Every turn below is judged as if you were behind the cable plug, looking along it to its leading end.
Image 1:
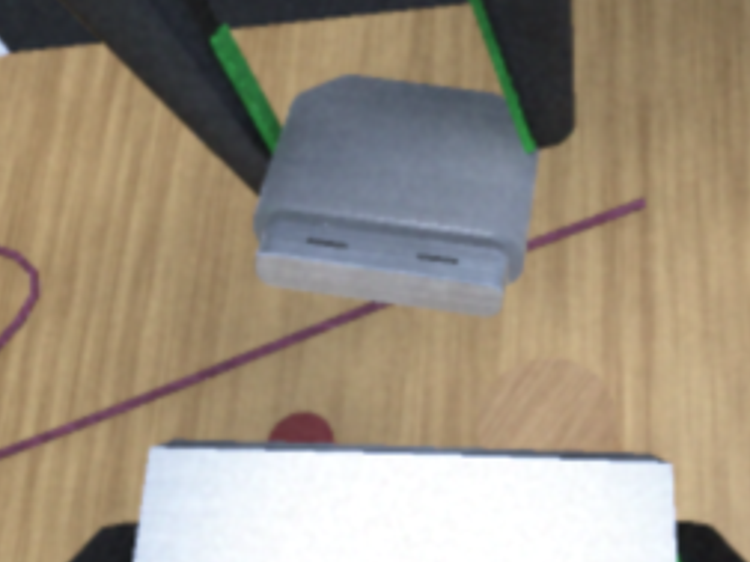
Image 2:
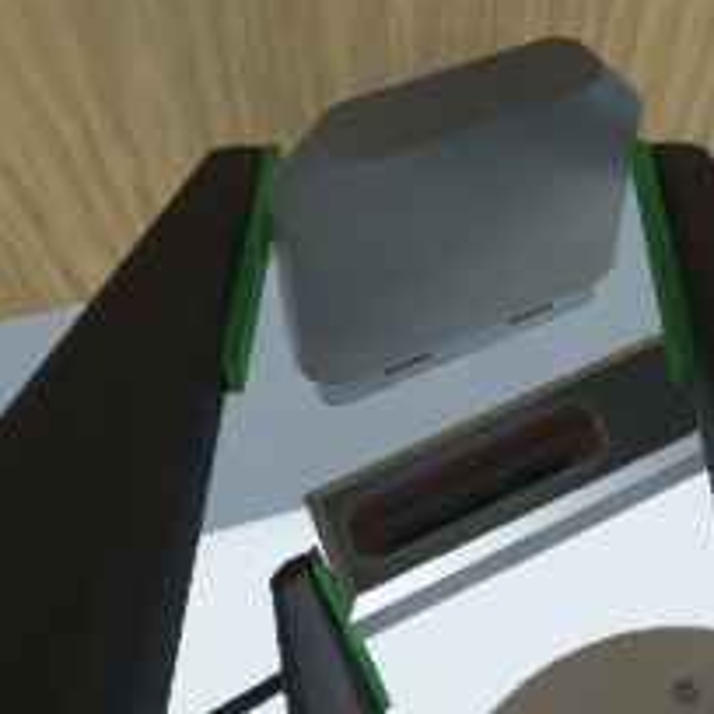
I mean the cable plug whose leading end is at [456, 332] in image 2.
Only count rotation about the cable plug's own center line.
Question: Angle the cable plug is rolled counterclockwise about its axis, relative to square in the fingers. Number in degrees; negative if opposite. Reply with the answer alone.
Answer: +26
